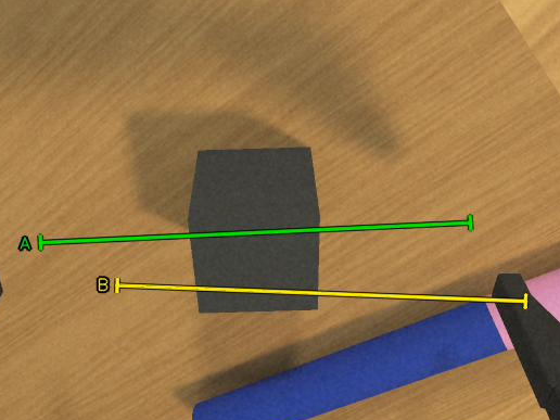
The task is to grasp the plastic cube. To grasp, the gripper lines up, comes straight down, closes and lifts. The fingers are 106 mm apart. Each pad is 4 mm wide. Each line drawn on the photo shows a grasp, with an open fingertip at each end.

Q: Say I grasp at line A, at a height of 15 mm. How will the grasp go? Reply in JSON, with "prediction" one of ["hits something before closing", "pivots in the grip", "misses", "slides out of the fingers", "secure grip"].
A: {"prediction": "secure grip"}
